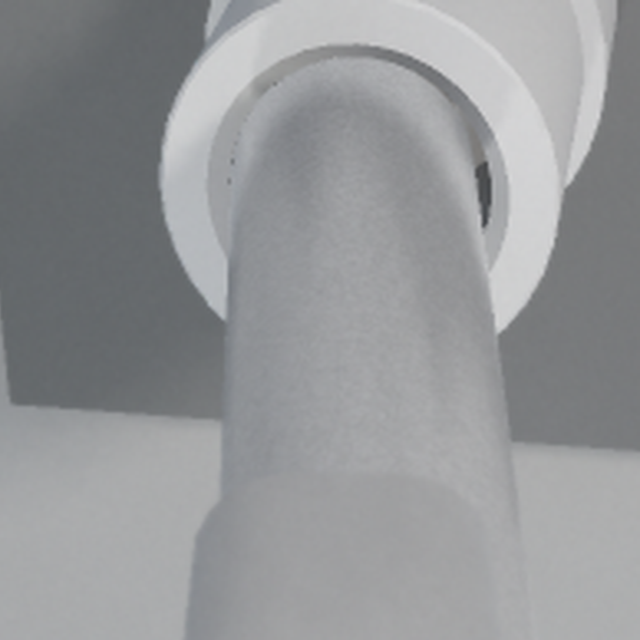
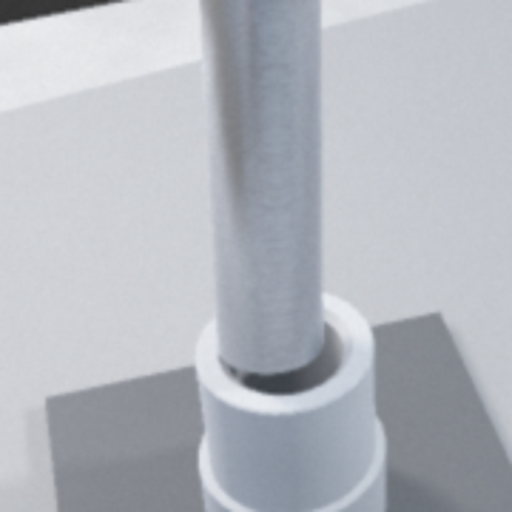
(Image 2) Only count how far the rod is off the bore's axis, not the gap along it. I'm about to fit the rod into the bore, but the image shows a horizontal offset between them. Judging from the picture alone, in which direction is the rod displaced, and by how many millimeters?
Left, 2.6 mm.
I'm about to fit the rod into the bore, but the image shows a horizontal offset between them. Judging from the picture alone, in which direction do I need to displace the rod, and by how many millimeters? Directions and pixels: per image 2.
Right, 2.6 mm.
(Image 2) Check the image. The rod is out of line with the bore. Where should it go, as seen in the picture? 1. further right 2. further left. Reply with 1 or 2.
1
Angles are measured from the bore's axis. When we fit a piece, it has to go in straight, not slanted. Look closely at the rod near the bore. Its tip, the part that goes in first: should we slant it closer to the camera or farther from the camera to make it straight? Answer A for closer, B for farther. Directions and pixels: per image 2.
B
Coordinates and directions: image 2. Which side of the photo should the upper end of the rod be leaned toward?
The left.
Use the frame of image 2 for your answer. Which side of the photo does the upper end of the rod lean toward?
The right.
